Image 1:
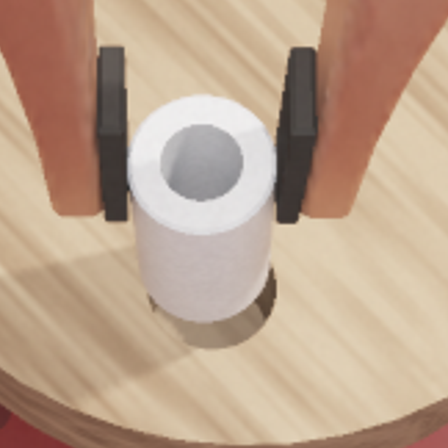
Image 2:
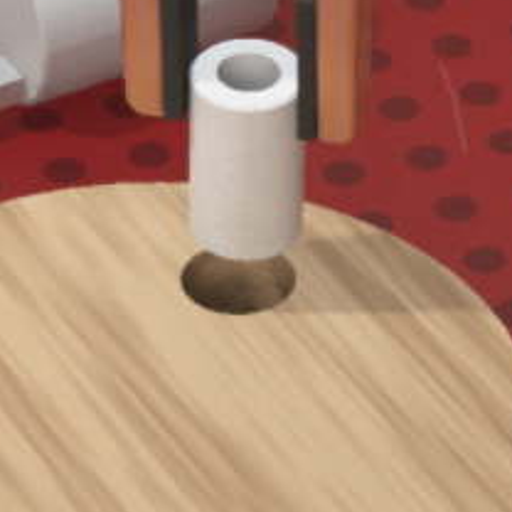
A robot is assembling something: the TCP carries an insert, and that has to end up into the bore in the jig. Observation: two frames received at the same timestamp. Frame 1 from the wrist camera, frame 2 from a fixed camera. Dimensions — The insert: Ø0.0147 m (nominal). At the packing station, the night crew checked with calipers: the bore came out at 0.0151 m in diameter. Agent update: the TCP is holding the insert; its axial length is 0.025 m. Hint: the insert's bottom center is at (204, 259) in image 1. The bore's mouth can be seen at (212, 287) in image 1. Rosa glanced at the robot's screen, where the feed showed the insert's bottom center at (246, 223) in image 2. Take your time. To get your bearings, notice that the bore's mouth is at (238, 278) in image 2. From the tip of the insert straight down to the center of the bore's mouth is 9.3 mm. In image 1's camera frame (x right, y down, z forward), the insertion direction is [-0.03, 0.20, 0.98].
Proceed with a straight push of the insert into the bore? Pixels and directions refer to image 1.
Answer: Not yet. Tilt the insert's upper end 2° to the right, pivoting on its bottom. Shift the insert 1.2 mm to the right. Then guide it straight in.

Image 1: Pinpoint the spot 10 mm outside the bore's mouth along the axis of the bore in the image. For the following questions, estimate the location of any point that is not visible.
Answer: (214, 257)

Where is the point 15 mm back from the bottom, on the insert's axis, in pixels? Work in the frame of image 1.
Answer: (202, 204)

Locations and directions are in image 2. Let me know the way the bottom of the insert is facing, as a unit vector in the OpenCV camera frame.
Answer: [-0.10, 0.74, 0.66]

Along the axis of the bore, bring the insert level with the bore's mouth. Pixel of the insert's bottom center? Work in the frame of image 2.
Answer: (246, 280)

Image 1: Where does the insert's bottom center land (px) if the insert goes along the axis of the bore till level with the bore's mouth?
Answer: (202, 287)

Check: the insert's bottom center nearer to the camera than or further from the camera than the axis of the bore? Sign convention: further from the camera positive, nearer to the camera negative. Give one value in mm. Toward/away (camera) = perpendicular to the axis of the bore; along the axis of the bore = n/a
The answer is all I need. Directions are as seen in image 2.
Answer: -0.3

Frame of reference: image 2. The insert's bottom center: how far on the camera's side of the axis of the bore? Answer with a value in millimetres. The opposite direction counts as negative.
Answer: +0.3
